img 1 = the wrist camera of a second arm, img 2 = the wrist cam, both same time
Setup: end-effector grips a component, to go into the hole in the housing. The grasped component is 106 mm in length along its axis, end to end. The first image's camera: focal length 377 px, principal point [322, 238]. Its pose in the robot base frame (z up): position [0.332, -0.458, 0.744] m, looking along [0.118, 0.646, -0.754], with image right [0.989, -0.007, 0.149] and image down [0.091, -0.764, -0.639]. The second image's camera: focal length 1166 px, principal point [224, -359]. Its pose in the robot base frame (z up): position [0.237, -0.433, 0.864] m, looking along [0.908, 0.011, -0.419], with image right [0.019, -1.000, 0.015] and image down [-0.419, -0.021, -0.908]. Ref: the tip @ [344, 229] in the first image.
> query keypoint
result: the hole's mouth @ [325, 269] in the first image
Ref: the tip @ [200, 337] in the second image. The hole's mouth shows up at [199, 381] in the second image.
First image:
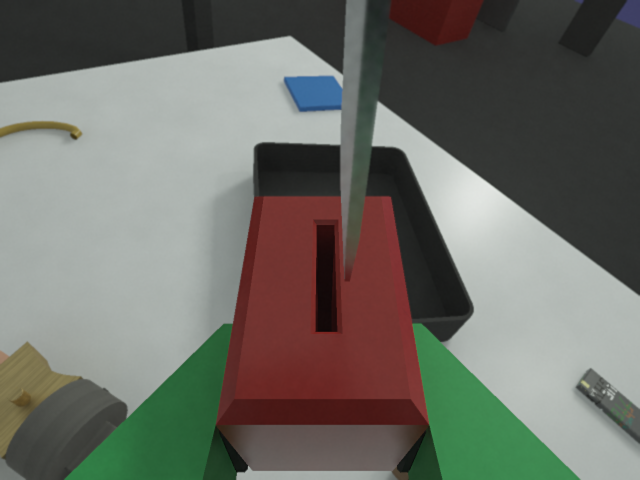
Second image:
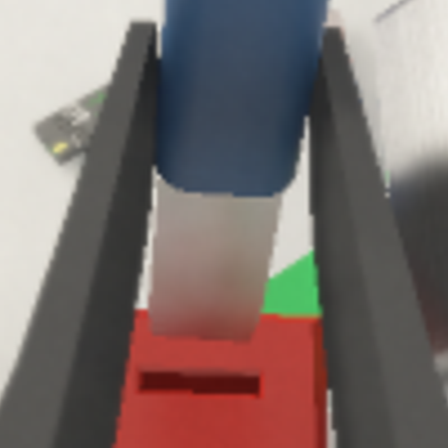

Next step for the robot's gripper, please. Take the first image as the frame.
Tilt the component's rear end 4° away from the camera, pivoting on its tip. Move the component 2.0 mm left. Then guide it straight in.

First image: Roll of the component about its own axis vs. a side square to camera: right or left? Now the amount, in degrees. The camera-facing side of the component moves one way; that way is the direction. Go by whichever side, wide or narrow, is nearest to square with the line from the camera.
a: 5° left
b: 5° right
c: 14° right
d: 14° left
b
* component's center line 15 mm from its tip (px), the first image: [353, 109]
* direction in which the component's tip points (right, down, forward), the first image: [0.00, 0.59, 0.80]
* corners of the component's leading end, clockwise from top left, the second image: [152, 331], [249, 338], [249, 342], [152, 336]
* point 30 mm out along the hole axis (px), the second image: [199, 261]
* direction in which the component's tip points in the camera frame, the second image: [-0.08, 0.83, 0.55]
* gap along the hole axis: 7.7 mm
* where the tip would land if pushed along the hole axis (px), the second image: [200, 365]
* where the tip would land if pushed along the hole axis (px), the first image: [341, 270]

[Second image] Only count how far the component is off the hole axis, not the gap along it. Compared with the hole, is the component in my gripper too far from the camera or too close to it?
It's too far from the camera.

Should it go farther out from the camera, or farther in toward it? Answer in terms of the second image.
Farther in toward the camera, 2.0 mm.
